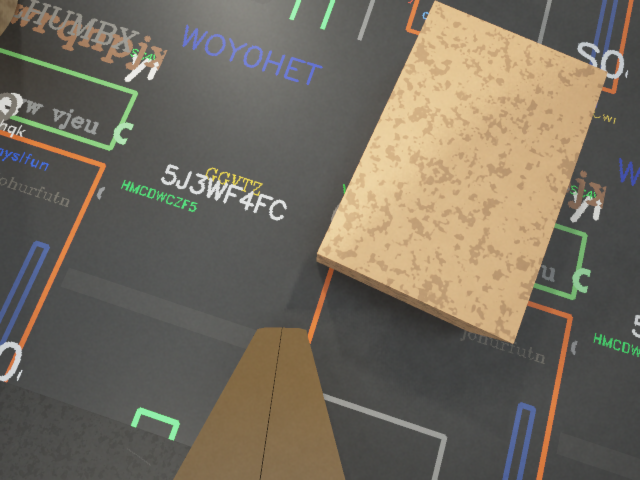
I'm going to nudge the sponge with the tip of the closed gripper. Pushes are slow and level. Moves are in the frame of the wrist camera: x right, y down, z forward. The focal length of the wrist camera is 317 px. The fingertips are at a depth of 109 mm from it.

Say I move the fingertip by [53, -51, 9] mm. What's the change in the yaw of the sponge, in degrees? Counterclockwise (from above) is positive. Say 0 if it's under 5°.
0

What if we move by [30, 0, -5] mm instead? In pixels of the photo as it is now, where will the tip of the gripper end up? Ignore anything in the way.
[372, 340]
